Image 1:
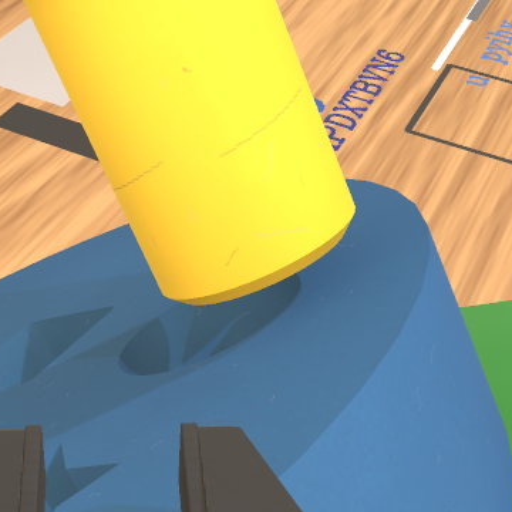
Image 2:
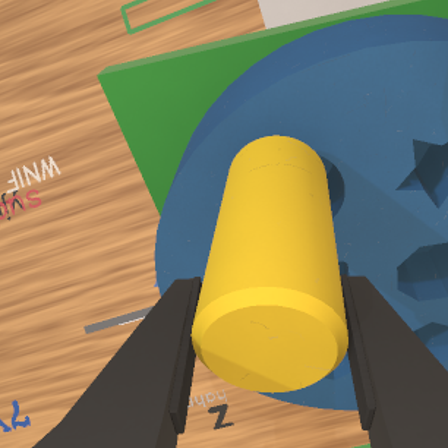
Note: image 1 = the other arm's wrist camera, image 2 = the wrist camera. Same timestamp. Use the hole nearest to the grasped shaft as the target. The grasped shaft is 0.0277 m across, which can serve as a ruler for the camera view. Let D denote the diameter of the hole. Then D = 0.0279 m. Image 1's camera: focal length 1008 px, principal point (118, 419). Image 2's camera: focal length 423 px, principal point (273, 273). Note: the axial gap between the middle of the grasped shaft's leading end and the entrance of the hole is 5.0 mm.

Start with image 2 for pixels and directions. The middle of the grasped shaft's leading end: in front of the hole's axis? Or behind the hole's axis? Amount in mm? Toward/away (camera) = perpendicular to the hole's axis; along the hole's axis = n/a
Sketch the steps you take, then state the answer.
Image 2: tip at (277, 179), hole at (299, 194)
Image 1: tip at (261, 260), hole at (207, 320)
Let g be the gap along the axis, d the offset away from image 2's camera, and s the offset to the right in image 2
s ≈ -6.3 mm
In image 2 it looks -4.8 mm out along the axis: 0.51 g + 0.86 d + 0.04 s = -4.8
In image 1 it looks 3.9 mm out along the axis: 0.95 g + 0.25 d - 0.19 s = 3.9
Solving: g = 5.0 mm, d = -8.3 mm
Final answer: 8.3 mm in front
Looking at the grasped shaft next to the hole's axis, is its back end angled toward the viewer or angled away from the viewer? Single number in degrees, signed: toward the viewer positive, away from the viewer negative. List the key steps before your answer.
If it were straight, the grasped shaft would be seen about 28° from end-on
It's seen about 28° from end-on
Its back end leans 28 - 28 = 0°
Final answer: 0
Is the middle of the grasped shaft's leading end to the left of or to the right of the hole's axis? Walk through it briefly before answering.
Tip at (277, 179), hole at (299, 194)
Gap along the axis ≈ 5.0 mm
Pushed straight in, it lands at (277, 171)
Its miss has a component of 20.8 px to the left
Scale that way ≈ 3.33 px/mm
Offset = 20.8 / 3.33 = 6.2 mm
Final answer: Left
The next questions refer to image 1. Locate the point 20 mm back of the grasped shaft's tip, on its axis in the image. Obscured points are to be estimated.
(201, 121)
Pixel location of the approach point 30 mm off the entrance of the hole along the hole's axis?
(110, 121)
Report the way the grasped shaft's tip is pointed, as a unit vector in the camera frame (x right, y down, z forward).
[0.43, 0.83, 0.35]
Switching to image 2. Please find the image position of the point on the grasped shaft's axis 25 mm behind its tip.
(275, 230)
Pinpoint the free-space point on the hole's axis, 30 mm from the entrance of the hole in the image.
(304, 255)
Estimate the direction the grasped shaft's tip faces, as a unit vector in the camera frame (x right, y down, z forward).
[0.03, -0.65, 0.76]
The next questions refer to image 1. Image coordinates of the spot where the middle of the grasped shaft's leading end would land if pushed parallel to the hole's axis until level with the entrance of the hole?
(275, 293)
